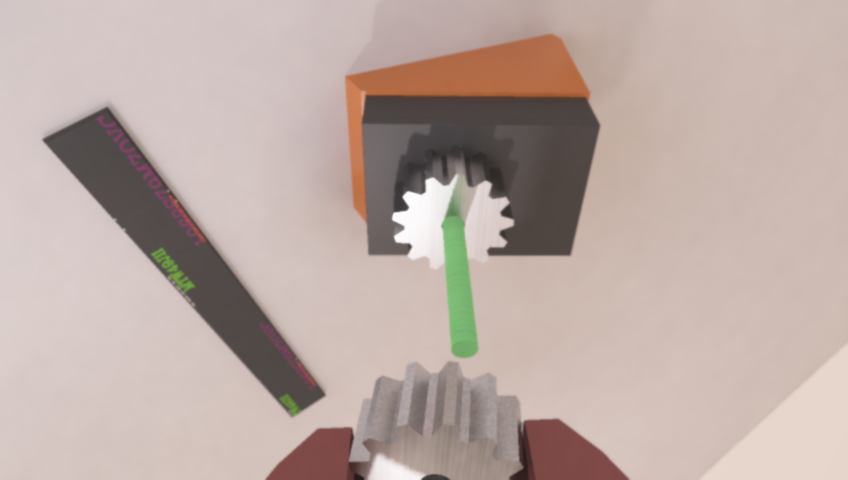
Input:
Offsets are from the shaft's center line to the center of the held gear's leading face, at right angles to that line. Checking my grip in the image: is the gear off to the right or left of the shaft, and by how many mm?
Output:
Left, 5.3 mm
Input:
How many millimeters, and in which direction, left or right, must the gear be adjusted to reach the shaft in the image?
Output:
5.3 mm, right
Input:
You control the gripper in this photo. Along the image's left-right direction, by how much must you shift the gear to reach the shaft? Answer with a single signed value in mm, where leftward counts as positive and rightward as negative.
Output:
-5.3 mm
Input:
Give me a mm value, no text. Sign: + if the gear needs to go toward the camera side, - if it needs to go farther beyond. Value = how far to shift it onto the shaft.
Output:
3.7
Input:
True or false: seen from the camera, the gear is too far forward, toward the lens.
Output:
False
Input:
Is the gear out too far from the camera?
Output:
Yes
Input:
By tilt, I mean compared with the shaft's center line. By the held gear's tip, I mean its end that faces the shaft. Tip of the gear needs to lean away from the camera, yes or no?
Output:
No
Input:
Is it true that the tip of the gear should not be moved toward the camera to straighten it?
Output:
No
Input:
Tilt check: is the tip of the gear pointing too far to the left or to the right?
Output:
right
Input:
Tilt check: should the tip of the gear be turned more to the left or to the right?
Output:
left
